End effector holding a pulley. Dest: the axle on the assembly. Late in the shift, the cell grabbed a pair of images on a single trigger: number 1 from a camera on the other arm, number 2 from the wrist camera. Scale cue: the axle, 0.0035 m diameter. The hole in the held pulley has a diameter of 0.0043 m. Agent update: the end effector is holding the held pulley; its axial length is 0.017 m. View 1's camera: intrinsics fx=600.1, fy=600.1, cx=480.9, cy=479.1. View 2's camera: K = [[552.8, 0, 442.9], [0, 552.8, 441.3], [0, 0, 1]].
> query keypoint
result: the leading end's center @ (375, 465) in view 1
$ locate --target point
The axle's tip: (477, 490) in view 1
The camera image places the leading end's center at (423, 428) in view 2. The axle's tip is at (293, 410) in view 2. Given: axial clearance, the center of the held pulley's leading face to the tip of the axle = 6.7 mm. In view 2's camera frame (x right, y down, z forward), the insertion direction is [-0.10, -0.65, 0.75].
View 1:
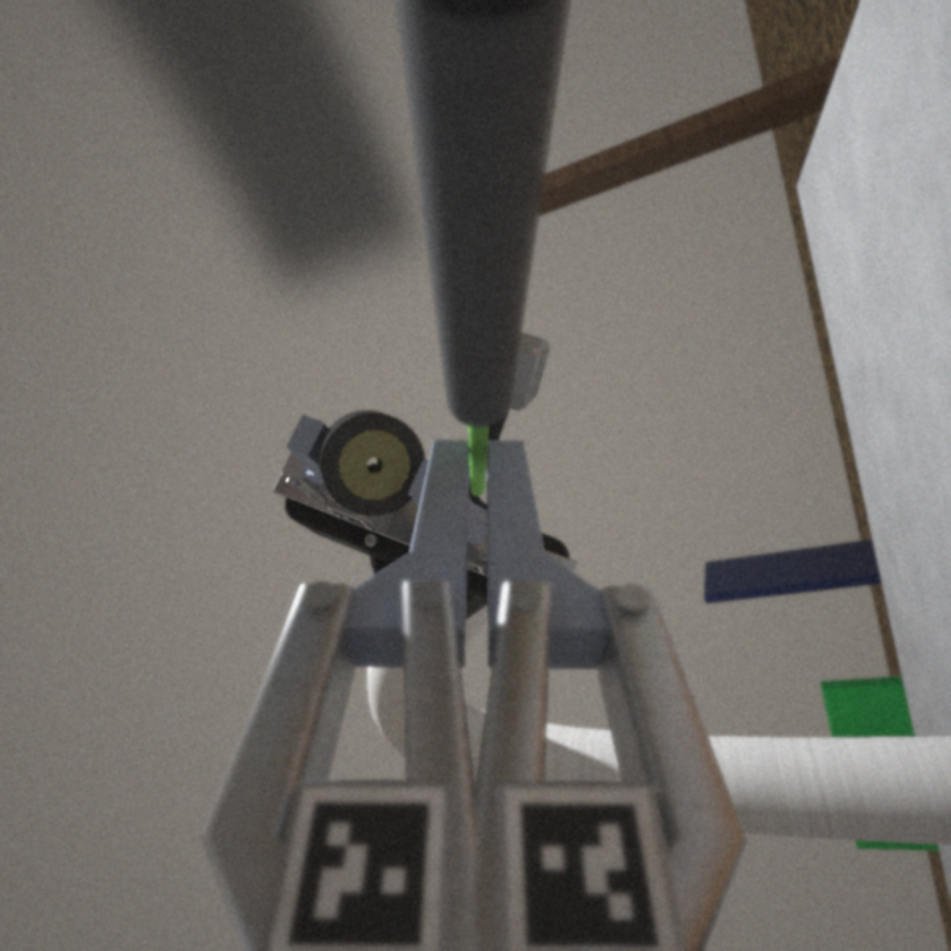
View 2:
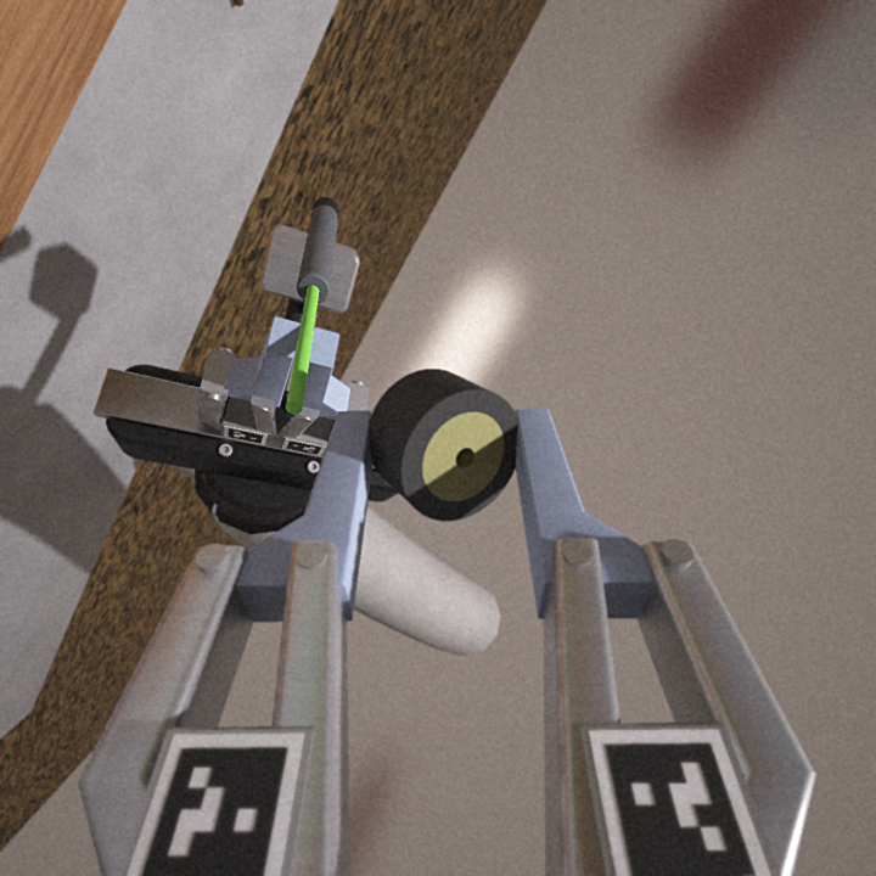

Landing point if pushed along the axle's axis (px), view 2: (421, 410)
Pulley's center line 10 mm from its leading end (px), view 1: (370, 460)
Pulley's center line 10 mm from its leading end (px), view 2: (447, 445)
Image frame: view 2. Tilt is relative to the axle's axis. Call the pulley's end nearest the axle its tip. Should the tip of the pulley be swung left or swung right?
It should be swung right.
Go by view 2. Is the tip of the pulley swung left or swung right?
It's swung left.
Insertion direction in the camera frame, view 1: [0.01, -0.25, -0.97]
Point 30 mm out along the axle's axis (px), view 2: (277, 512)
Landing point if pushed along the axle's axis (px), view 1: (370, 458)
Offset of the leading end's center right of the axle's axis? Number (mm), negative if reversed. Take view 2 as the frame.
28.1
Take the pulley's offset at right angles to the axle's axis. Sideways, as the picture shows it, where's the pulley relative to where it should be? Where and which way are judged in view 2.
Too far right
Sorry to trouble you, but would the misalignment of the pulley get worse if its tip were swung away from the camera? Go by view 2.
Yes
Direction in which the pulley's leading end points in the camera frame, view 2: [-0.50, -0.35, 0.79]
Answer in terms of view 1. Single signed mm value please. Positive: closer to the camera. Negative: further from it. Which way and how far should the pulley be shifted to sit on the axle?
16.3
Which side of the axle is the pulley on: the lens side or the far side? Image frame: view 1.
the far side
